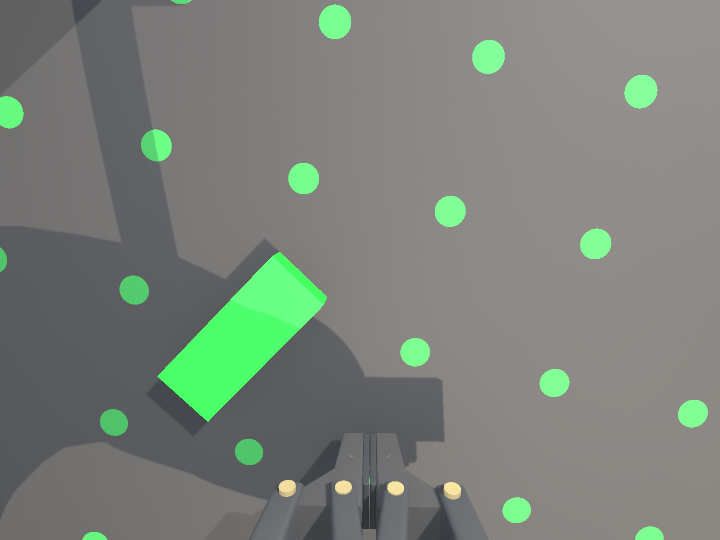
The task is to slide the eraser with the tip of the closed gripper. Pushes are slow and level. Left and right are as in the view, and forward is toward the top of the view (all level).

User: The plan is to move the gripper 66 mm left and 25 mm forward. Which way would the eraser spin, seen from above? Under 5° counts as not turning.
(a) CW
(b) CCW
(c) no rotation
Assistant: a
